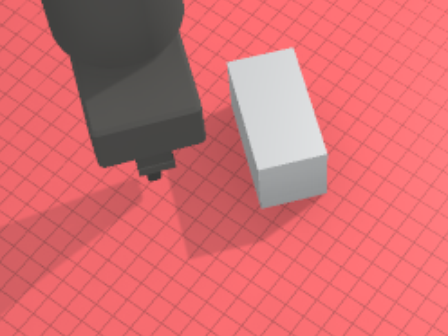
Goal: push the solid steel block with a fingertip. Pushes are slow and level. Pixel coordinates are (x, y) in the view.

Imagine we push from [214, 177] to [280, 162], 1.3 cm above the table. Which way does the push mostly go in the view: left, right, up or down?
right

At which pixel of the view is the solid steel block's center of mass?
[277, 128]

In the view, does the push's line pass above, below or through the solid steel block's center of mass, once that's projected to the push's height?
Below it

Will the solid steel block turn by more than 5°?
Yes.
